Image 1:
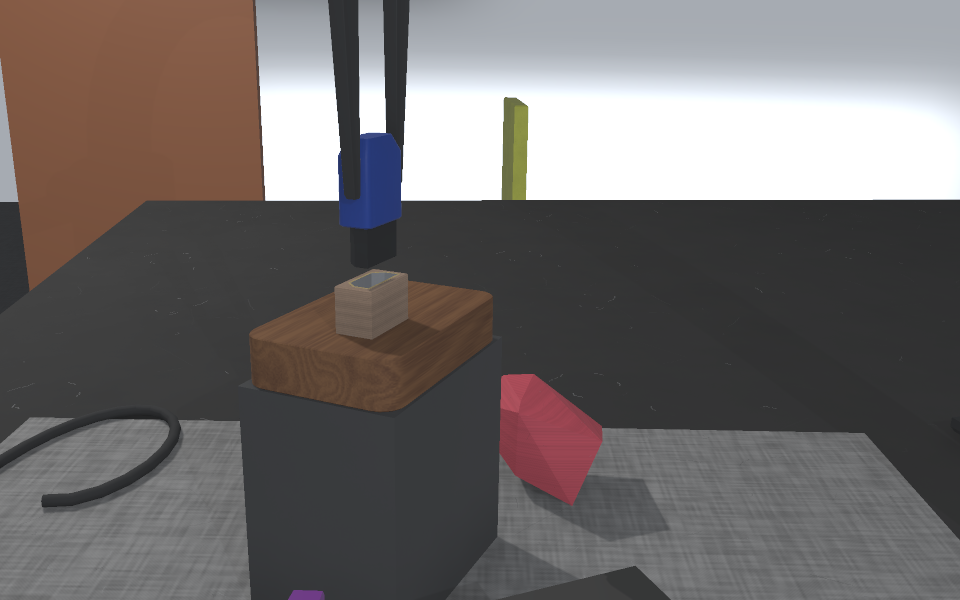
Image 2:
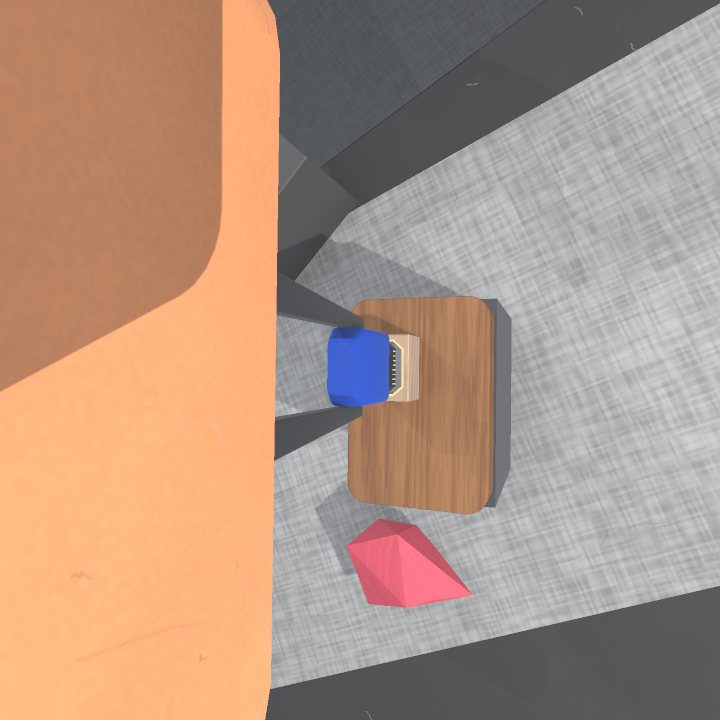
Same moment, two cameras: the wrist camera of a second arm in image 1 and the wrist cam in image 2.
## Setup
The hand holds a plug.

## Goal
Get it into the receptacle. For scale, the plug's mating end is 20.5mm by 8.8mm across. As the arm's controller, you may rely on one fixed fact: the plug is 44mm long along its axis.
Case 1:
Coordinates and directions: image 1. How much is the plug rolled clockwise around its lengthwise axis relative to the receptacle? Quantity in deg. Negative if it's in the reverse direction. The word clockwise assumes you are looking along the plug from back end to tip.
0
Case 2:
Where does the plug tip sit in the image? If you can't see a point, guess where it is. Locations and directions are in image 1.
[371, 261]
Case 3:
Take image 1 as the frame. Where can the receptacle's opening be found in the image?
[372, 279]
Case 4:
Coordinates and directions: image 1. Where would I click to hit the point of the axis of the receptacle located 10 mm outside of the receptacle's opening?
[371, 252]
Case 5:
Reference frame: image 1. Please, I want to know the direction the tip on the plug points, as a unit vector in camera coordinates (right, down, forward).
[-0.01, 0.96, 0.29]
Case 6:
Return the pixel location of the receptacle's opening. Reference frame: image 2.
[390, 367]
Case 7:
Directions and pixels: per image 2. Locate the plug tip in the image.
[384, 367]
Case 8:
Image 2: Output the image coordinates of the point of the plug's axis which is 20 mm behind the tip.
[367, 367]
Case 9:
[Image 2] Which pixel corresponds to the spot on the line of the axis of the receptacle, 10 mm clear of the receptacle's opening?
[382, 367]
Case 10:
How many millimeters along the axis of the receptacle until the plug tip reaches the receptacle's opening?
6.9 mm
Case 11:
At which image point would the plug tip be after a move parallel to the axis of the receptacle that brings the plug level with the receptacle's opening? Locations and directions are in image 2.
[390, 367]
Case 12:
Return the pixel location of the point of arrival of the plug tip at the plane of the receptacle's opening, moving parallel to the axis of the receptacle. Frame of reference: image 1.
[372, 279]
